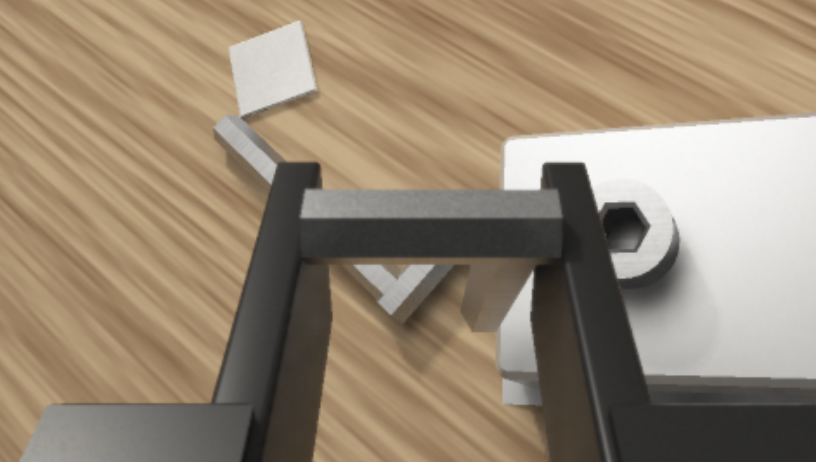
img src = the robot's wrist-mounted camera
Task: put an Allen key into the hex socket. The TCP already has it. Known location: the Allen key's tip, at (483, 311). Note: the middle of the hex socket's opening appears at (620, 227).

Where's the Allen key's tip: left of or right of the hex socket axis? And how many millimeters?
left, 21.7 mm
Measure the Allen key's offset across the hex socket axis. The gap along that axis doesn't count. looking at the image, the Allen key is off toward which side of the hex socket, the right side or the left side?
the left side
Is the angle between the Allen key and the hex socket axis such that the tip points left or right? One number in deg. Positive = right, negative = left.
-21
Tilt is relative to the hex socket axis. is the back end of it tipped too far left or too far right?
right
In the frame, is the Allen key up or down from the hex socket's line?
It's down from the line in the frame.
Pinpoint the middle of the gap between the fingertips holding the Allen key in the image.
(431, 239)
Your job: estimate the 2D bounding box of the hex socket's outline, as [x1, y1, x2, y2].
[597, 206, 643, 248]
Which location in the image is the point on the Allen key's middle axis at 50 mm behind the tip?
(511, 242)
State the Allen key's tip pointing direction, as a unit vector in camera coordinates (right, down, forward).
[0.00, 0.39, 0.92]
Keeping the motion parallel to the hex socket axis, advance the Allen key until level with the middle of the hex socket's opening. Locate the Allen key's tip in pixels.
(489, 315)
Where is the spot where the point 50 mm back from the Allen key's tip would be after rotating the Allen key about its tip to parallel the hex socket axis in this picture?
(334, 234)
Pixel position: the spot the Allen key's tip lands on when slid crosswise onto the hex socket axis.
(616, 222)
